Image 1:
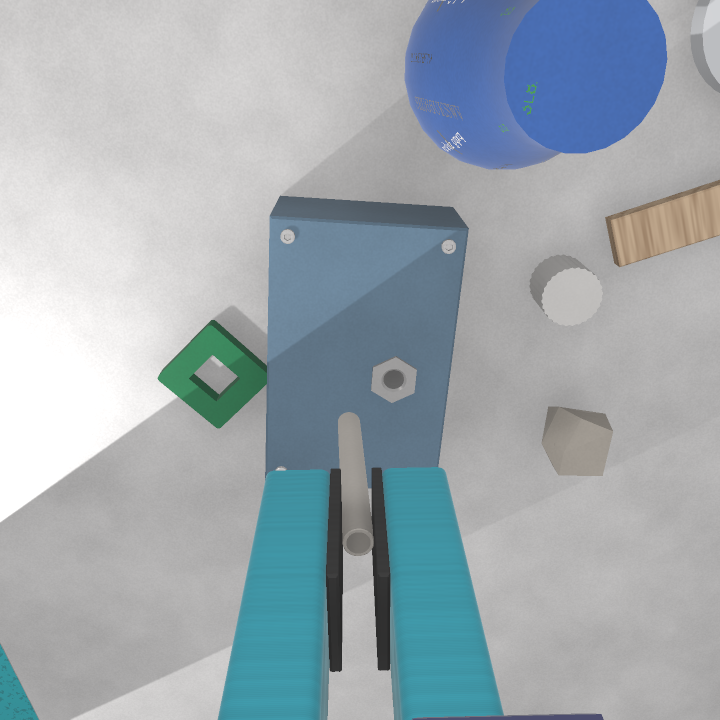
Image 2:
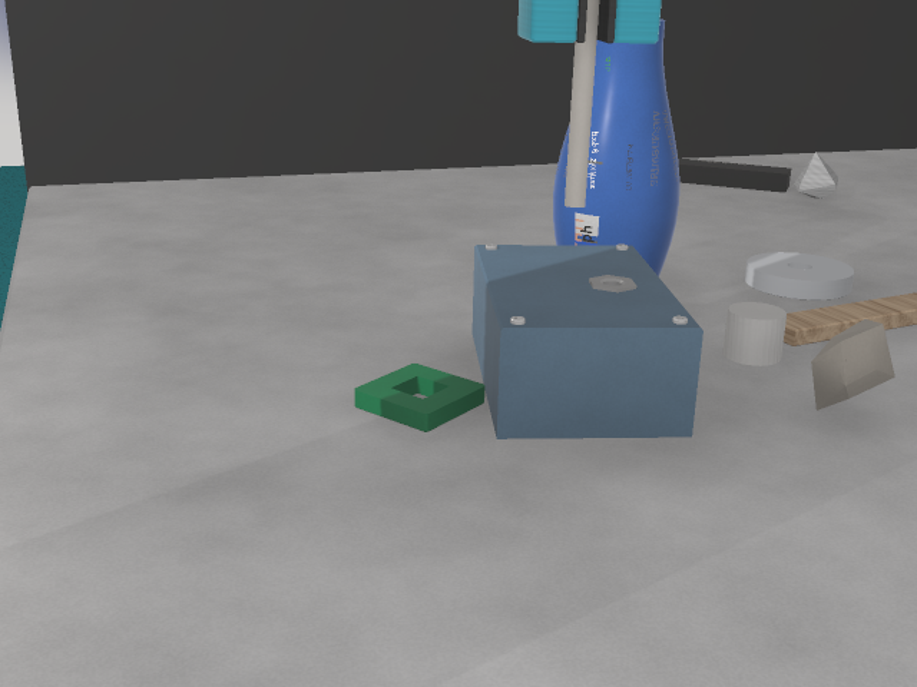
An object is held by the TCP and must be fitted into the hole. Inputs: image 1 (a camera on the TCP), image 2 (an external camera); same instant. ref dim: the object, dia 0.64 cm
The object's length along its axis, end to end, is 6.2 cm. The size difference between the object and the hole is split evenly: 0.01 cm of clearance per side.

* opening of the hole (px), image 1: (393, 380)
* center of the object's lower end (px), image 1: (348, 422)
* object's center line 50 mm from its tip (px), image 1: (356, 512)
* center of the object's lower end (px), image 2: (574, 206)
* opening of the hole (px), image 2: (612, 281)
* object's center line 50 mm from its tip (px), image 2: (586, 38)
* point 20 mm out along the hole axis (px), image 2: (617, 221)
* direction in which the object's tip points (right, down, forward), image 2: [-0.04, 0.97, 0.26]
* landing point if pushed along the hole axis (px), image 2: (570, 284)
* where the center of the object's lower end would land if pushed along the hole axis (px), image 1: (348, 385)
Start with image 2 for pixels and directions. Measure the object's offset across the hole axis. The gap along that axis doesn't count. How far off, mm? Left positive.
13.4 mm
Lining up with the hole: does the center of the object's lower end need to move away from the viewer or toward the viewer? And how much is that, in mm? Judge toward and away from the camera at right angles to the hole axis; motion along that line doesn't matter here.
away, 5.3 mm
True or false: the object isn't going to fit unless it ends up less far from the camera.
False
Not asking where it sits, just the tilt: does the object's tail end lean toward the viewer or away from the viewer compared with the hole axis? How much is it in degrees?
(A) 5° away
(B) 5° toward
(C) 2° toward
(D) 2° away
A
